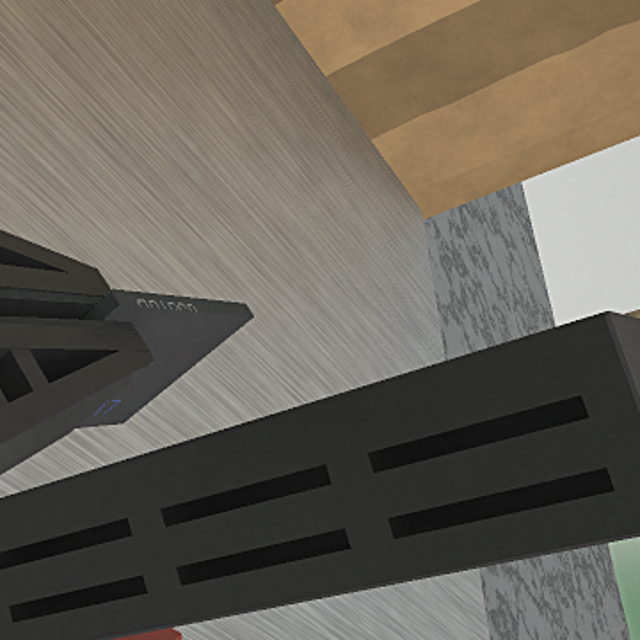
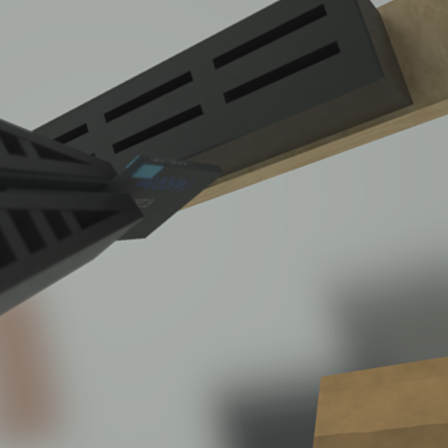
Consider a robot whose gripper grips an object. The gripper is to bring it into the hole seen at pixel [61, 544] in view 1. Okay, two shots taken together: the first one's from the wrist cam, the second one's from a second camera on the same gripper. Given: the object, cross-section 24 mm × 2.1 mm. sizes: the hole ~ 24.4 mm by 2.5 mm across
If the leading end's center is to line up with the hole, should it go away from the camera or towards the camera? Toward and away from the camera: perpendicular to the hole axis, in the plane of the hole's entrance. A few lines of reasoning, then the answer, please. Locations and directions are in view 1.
View 1: leading end at (182, 365), hole at (61, 544)
View 2: leading end at (180, 203), hole at (278, 74)
Let g be the gap along the axis, d the offset away from view 1's camera, and s the offset downward in view 1
s ≈ -21.6 mm
In view 1 it looks -21.1 mm out along the axis: 0.6 g + 0.8 d + 0.1 s = -21.1
In view 2 it looks 3.5 mm out along the axis: 0.38 g - 0.66 d + 0.65 s = 3.5
Solving: g = 2.2 mm, d = -25.3 mm
Final answer: Away
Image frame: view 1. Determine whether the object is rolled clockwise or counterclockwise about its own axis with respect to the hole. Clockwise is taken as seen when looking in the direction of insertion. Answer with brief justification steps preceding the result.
Across its leading end, its midline runs from (178, 359) to (186, 372)
Matched to the hole, that would run from (180, 358) to (184, 373)
So it's rolled about 19° counterclockwise
Final answer: Counterclockwise
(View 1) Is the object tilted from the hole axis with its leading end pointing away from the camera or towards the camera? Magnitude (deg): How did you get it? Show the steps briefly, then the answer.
Leading end at (182, 365)
10 mm back along its center line: (144, 366)
If it were straight, that would be at (143, 366)
The difference has a component of 0.5 px towards the camera
At about 7.02 px/mm, that's 0.5 / 7.02 = 0.1 mm
Its rear end leans asin(0.1 / 10) = 1° that way, so its leading end points away from the camera
Final answer: Away, 1°
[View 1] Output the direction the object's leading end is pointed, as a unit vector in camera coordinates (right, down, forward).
[0.56, 0.01, 0.83]
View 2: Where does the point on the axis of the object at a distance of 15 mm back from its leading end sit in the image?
(145, 203)
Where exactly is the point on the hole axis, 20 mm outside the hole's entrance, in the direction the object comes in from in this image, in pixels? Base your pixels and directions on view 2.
(240, 53)
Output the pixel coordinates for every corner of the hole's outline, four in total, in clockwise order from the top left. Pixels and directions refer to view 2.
(222, 93), (336, 40), (340, 52), (226, 104)
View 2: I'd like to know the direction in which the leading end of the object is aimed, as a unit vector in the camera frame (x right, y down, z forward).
[0.58, -0.01, 0.81]
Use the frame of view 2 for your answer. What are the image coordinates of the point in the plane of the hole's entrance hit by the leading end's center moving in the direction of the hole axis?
(185, 203)
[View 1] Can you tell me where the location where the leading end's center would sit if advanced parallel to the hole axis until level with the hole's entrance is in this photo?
(190, 365)
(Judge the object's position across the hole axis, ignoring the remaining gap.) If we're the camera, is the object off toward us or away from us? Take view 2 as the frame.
away from us
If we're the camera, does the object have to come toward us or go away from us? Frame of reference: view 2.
toward us
